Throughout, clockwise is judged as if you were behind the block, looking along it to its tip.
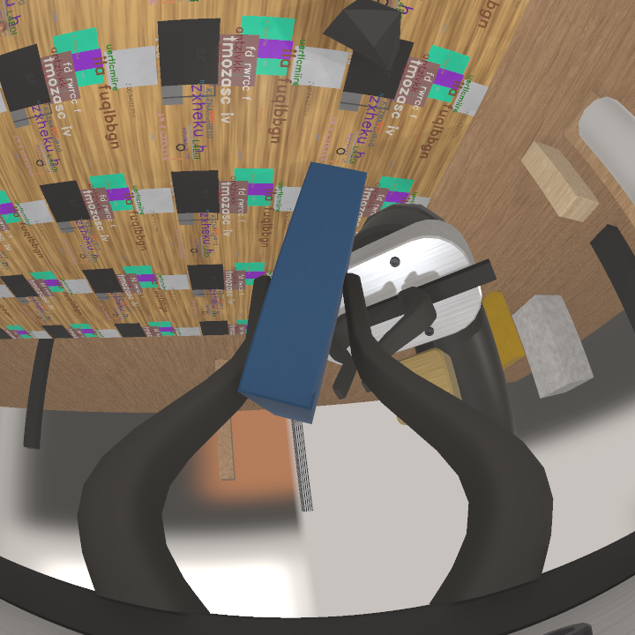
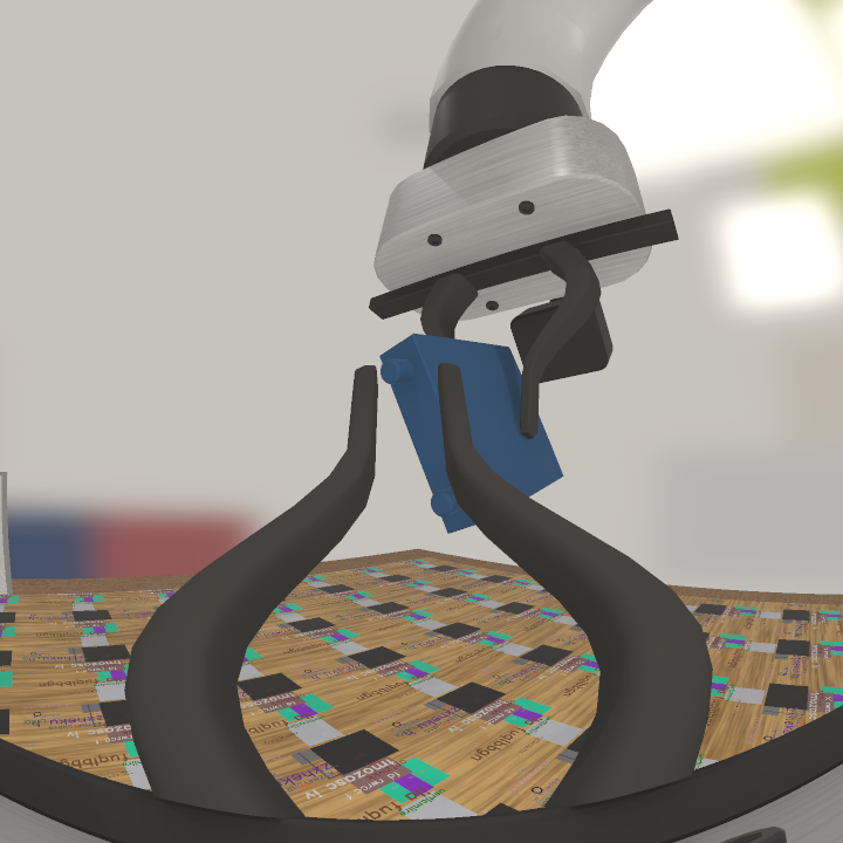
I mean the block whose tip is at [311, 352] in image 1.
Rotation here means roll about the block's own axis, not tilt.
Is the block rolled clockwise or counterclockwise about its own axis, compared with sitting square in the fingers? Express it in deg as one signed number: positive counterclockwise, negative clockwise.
-16

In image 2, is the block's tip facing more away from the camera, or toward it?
Toward
